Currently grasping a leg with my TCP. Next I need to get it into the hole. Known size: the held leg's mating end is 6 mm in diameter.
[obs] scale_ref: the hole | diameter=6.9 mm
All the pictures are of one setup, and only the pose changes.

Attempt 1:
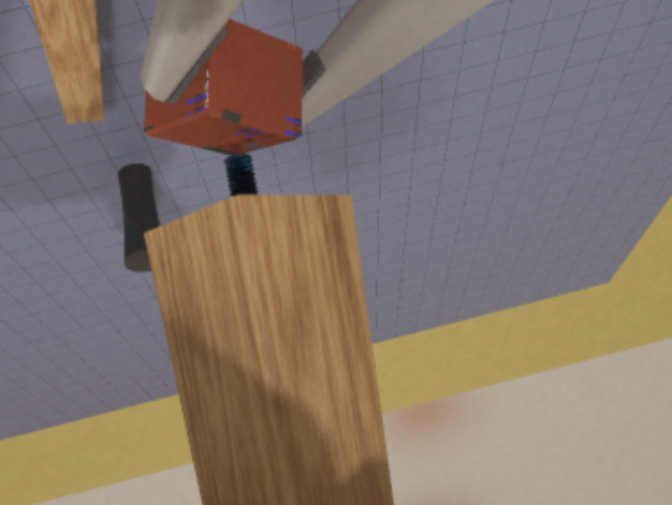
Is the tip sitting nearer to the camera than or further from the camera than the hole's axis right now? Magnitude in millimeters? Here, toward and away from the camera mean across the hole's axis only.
2.8 mm nearer
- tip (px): (237, 157)

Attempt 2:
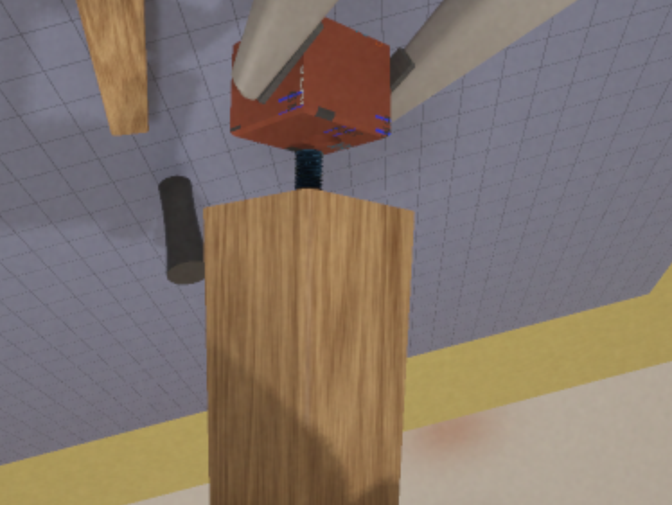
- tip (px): (309, 152)

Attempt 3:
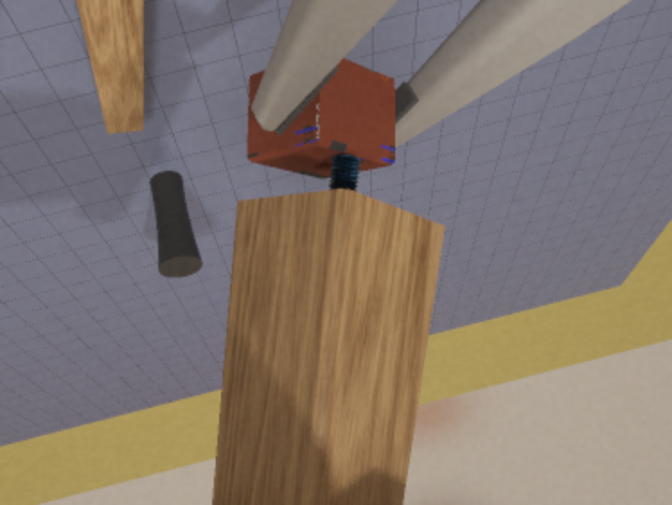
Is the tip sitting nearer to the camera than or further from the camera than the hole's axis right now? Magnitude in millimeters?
9.8 mm nearer
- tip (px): (346, 157)
